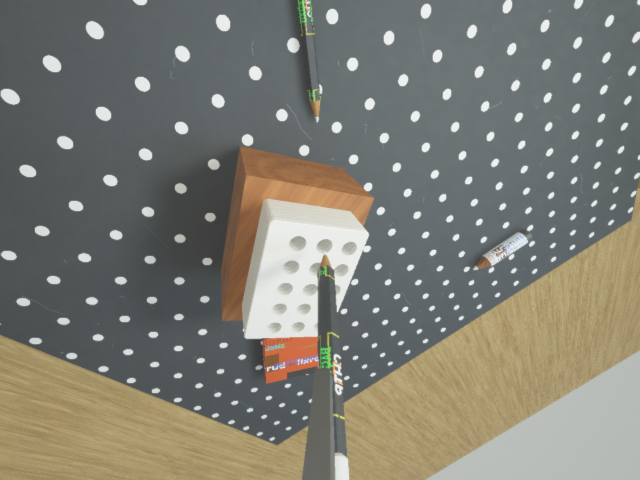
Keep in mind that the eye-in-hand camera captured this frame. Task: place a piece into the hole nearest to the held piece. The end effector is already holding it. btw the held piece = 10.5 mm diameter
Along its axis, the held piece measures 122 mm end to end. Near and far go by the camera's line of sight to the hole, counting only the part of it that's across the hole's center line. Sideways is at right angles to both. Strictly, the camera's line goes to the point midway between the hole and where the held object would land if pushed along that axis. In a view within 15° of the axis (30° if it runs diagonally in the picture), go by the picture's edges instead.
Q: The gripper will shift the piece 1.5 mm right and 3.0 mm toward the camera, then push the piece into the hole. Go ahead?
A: Not yet. That move goes the wrong way. Swing the piece's back end 16.9° right, pivoting on its leading end. Move the piece 1.5 mm right and 3.0 mm away from the camera. Then guide it straight in.
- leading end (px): x=324, y=251
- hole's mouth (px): x=324, y=246
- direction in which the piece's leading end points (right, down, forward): [-0.02, -0.64, 0.77]
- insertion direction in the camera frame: [-0.29, -0.52, 0.81]
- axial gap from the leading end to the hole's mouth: 9.3 mm
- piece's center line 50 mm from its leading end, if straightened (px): x=353, y=305
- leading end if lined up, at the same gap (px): x=328, y=254
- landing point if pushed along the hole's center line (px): x=320, y=244
